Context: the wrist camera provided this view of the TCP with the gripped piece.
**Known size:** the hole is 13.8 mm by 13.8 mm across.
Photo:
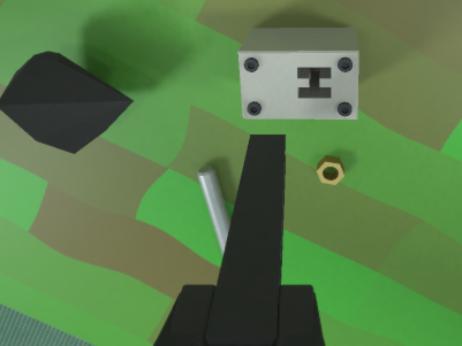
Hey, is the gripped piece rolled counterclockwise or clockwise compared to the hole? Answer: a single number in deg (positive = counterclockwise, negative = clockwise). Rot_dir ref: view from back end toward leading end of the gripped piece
-2
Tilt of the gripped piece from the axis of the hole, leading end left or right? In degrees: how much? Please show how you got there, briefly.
Leading end at x=268, y=149
50 mm back along its center line: x=258, y=227
If it were straight, that would be at x=245, y=237
The difference has a component of 11.2 px right
At about 3.48 px/mm, that's 11.2 / 3.48 = 3.2 mm
Its back end leans asin(3.2 / 50) = 4° that way, so its leading end points left
Final answer: Left, 4°
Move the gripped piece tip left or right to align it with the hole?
Right
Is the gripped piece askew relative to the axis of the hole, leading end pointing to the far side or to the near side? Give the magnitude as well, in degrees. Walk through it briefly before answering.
If it were straight, the gripped piece would be seen about 31° from end-on
It's seen about 26° from end-on
Its back end leans 31 - 26 = 5° to the near side, so its leading end points to the far side
Final answer: Far side, 5°
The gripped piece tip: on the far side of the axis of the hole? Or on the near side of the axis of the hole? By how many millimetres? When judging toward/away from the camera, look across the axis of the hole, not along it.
Far side, 23.9 mm
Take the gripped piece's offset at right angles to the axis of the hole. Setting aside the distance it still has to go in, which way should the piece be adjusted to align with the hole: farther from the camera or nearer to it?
Nearer
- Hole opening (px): x=314, y=82
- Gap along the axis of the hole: 18.3 mm
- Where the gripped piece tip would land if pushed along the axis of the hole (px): x=273, y=127
